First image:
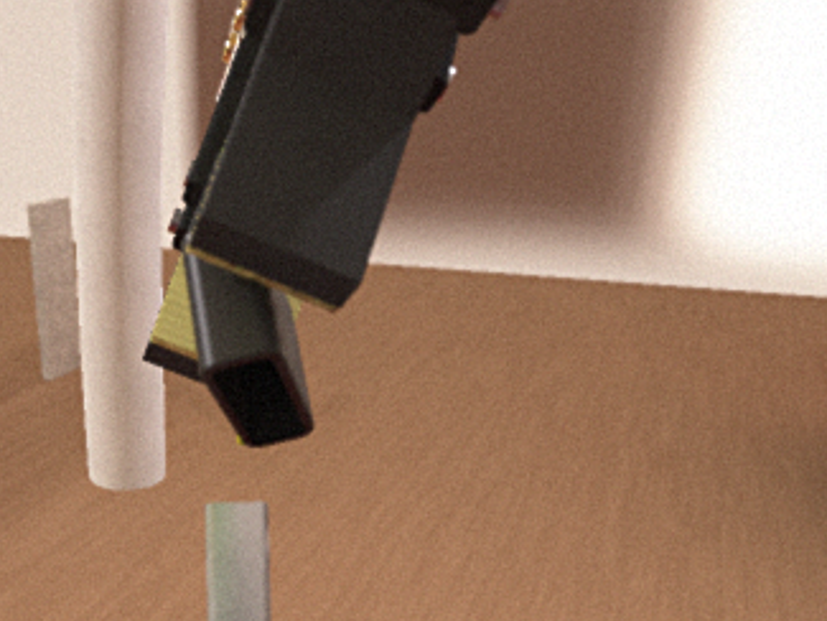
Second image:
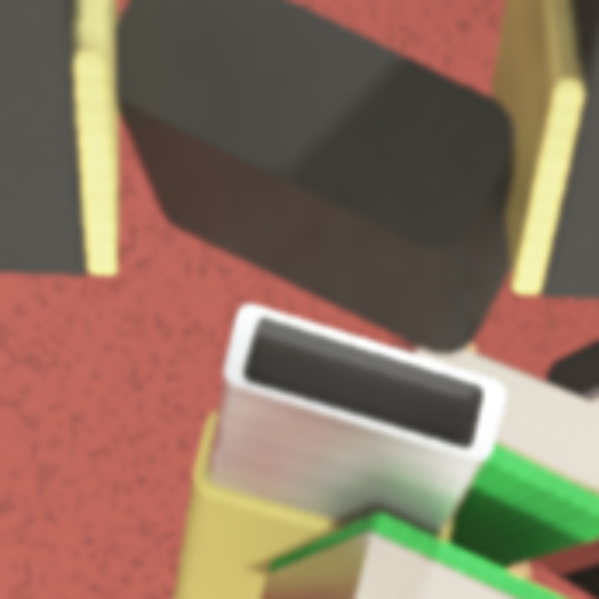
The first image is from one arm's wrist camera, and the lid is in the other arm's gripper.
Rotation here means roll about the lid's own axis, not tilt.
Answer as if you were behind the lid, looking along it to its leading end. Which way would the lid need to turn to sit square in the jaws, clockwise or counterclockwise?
Counterclockwise

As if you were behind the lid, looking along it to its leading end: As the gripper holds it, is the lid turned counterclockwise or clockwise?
Clockwise

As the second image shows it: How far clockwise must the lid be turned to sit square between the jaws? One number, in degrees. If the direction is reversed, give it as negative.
-27

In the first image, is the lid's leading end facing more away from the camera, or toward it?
Toward

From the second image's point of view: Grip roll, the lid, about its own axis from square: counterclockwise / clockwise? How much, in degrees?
Clockwise, 27 deg
